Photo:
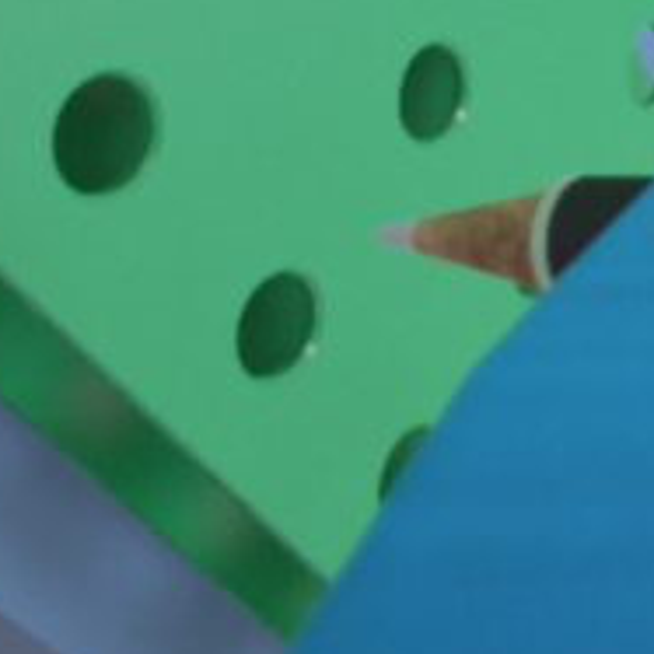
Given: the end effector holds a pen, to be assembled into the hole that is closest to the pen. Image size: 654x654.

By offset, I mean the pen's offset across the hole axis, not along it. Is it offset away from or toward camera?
Away

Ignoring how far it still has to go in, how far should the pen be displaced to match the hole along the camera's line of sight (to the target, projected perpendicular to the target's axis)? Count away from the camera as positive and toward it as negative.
-4 mm

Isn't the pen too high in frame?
No

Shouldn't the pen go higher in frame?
Yes

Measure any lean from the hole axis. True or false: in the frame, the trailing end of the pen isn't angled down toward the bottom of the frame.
True

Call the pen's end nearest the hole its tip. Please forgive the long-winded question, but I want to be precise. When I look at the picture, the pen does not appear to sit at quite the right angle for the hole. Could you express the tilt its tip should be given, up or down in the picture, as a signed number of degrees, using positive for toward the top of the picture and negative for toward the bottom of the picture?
+8°

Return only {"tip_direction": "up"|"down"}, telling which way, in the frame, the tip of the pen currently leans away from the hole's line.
{"tip_direction": "down"}

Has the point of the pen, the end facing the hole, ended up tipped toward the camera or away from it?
Away from it

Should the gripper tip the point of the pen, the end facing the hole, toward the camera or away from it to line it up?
Toward the camera

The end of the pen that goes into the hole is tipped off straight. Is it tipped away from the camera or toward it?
away
